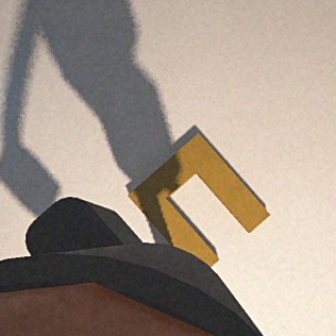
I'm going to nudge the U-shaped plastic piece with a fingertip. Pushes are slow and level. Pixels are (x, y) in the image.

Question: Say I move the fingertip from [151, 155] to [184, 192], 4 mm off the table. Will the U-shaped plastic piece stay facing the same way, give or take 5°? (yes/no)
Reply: yes
